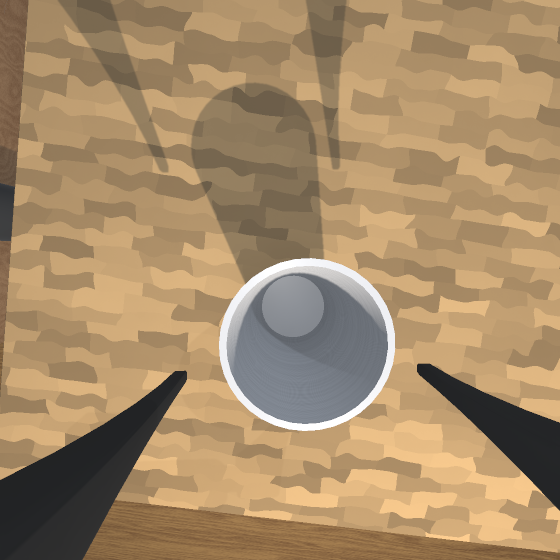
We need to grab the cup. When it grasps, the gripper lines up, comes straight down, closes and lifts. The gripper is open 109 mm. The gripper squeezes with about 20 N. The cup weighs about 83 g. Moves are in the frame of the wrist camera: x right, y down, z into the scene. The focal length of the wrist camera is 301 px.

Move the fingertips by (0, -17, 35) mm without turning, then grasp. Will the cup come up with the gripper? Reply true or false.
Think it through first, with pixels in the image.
Open fingertips: (204, 327) and (390, 322)
Their height above the table: 74 mm
Way in: clear.
The fingers overlap it by 36 mm from their tips.
Width at the pads: 81 mm
Once gripped, the pads press on it head-on.
Weight: about 83 g
Center of mass: (297, 319), 2 mm horizontally from the middle of where it's gripped
The pads can hold that.
Answer: true
